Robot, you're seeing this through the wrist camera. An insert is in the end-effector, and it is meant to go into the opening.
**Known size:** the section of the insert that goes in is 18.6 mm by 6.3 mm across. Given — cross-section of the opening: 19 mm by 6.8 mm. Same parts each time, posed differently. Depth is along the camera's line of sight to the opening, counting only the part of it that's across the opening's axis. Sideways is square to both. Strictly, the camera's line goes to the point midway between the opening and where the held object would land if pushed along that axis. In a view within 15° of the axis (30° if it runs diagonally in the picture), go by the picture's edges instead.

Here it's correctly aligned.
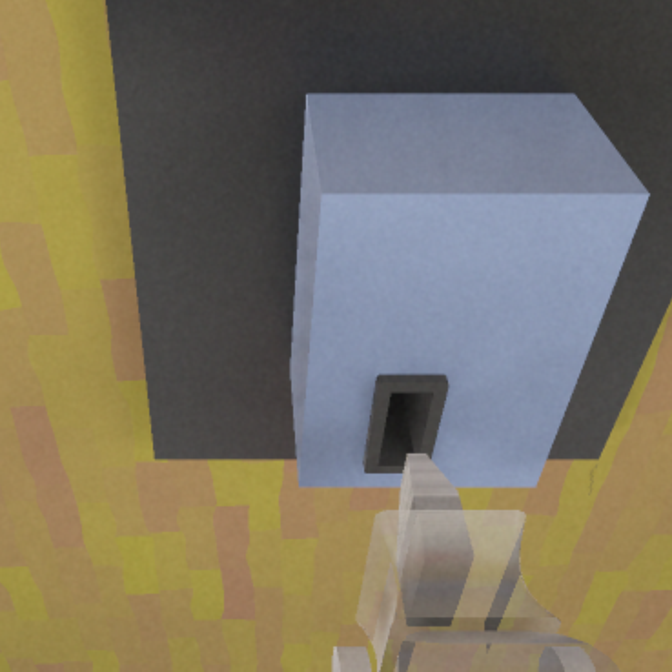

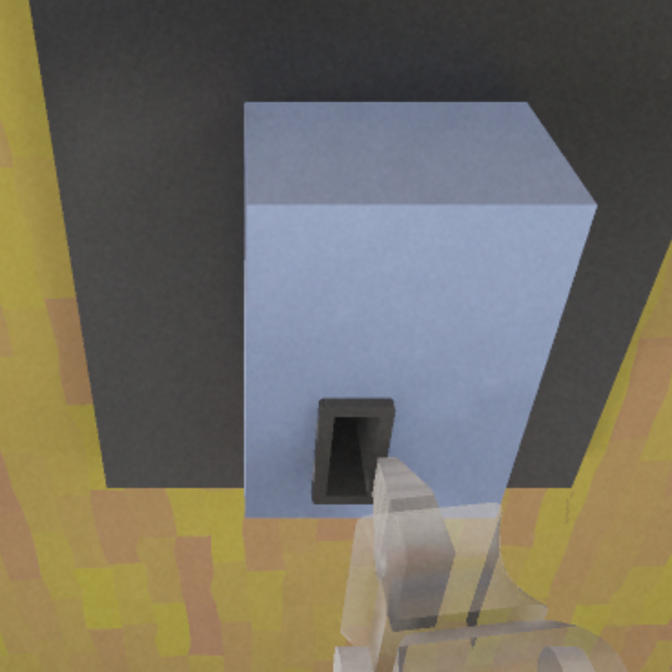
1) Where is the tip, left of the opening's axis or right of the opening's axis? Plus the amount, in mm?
4.6 mm right

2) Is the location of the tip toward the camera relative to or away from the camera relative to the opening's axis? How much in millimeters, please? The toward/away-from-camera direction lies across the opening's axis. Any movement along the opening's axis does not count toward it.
4.5 mm away

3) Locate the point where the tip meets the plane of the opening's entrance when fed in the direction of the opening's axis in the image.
[383, 473]

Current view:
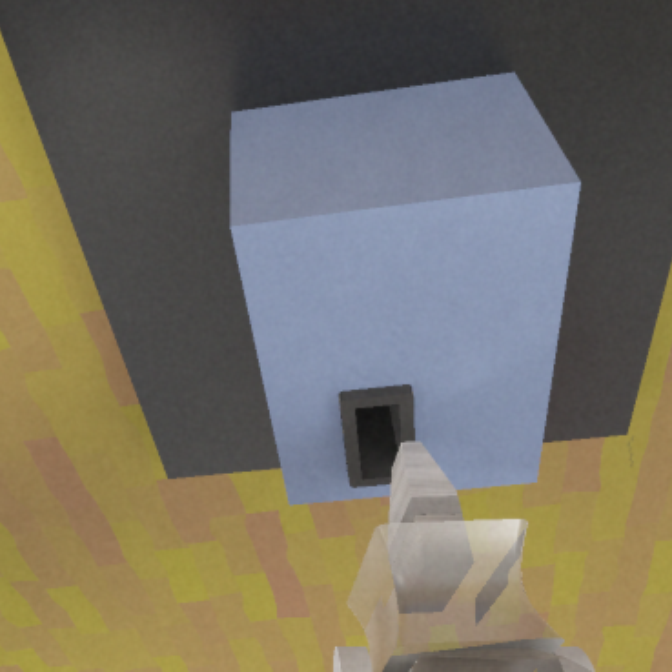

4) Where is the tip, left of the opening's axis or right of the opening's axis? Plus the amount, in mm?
3.6 mm right

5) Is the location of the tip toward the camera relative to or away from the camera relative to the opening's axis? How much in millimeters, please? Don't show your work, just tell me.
1.7 mm toward

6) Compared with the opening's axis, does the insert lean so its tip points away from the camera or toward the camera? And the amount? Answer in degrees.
8° toward

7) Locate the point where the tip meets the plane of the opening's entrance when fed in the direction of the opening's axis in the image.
[401, 434]

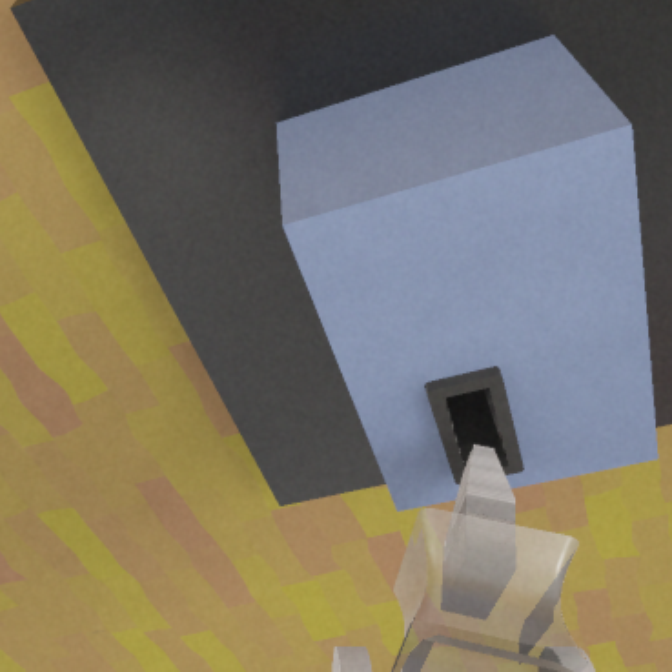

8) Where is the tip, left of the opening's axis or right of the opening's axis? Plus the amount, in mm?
1.1 mm left

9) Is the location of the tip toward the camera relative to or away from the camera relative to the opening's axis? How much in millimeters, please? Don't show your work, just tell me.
2.3 mm away

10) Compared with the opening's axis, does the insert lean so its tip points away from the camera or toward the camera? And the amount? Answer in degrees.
5° toward

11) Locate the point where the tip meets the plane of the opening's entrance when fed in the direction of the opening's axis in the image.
[473, 444]

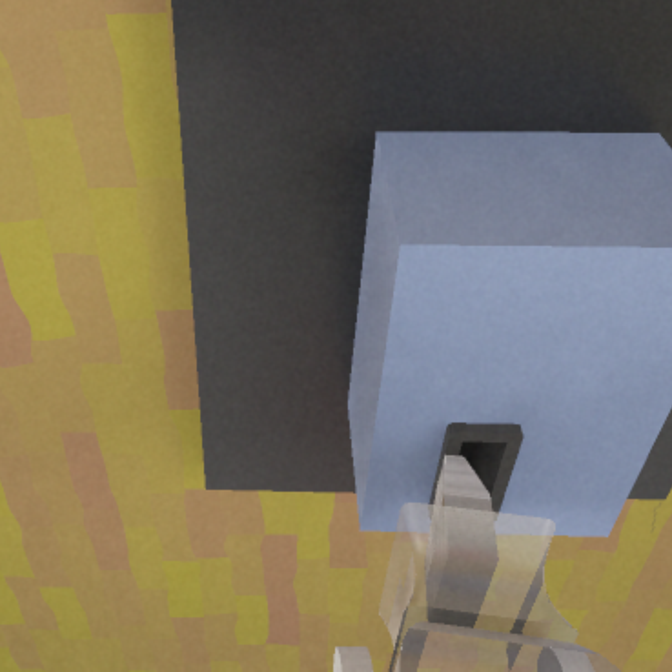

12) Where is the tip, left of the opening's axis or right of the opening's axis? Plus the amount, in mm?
3.4 mm left

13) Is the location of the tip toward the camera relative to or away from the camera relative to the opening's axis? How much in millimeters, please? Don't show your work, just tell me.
3.6 mm toward

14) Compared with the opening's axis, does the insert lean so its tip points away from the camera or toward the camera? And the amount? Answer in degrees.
2° away

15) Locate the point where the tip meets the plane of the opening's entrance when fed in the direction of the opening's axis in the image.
[449, 469]

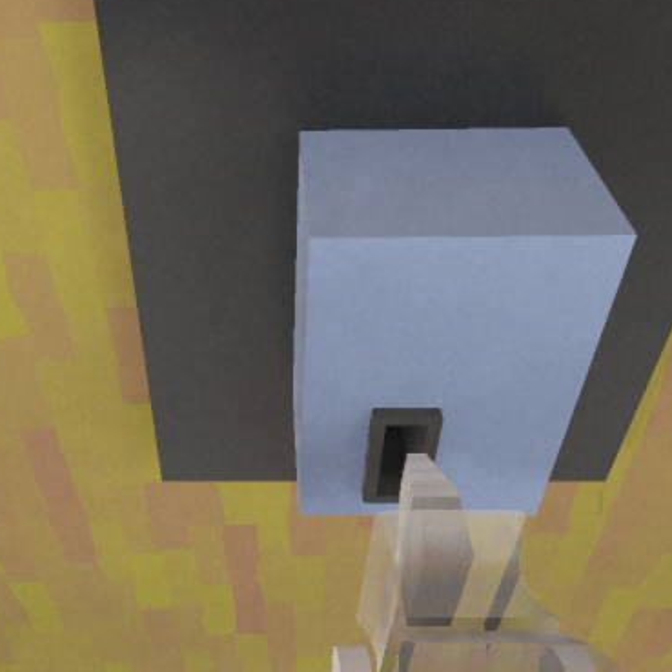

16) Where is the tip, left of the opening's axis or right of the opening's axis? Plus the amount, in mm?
1.6 mm right

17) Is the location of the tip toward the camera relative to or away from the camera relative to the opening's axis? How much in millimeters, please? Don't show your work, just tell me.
4.9 mm toward

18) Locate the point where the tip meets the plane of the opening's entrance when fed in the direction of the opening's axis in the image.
[407, 442]

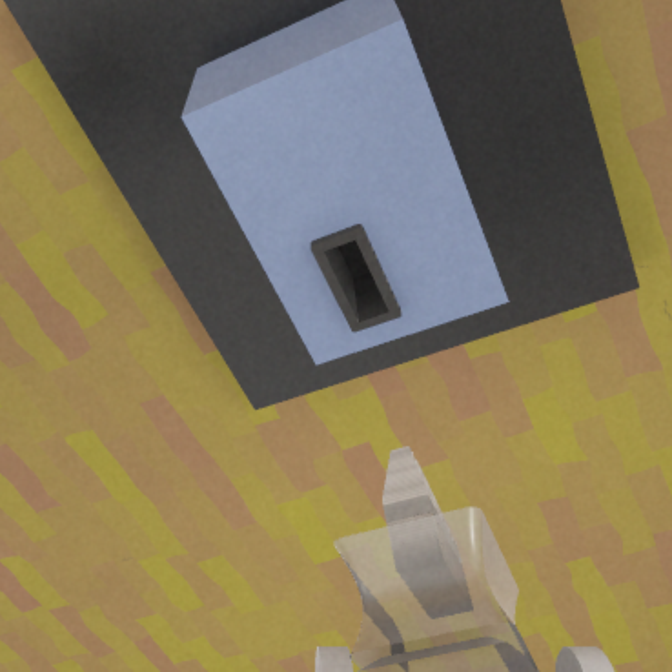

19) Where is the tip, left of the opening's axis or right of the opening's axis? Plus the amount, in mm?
3.9 mm right

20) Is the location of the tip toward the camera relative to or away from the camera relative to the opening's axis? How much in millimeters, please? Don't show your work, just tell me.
4.1 mm away

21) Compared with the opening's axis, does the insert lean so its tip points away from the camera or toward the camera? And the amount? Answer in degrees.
13° toward

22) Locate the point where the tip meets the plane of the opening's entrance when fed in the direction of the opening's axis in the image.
[378, 296]
